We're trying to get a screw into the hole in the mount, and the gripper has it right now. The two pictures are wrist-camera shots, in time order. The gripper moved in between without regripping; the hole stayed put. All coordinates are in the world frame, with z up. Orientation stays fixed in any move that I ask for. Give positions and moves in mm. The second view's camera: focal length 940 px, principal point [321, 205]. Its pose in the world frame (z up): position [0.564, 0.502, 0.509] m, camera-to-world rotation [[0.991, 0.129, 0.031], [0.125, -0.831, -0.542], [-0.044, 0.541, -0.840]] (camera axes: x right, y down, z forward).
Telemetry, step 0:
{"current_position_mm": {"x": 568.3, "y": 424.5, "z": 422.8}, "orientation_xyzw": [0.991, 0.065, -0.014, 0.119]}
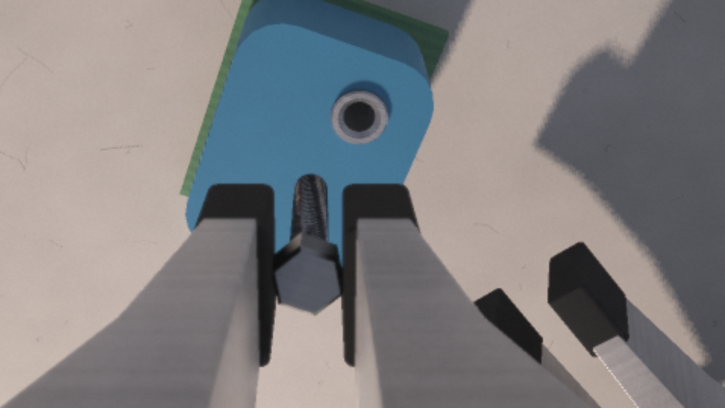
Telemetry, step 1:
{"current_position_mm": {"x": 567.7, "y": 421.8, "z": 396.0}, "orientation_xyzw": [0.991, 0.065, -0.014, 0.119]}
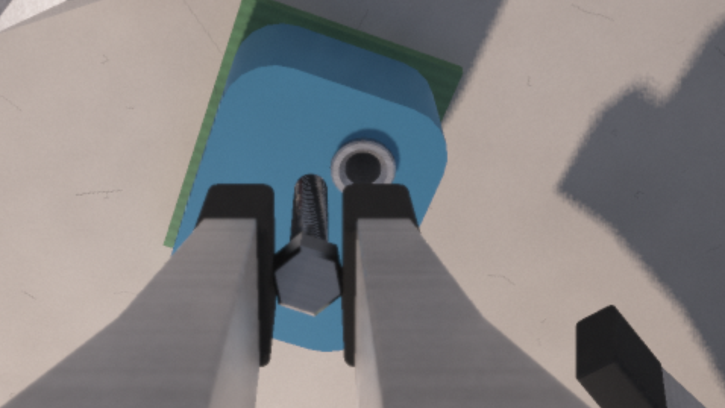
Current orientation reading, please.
[0.991, 0.065, -0.014, 0.119]

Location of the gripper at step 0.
{"x": 568.3, "y": 424.5, "z": 422.8}

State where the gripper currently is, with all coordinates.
{"x": 567.7, "y": 421.8, "z": 396.0}

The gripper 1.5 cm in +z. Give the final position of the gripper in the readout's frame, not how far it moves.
{"x": 567.7, "y": 421.8, "z": 411.0}
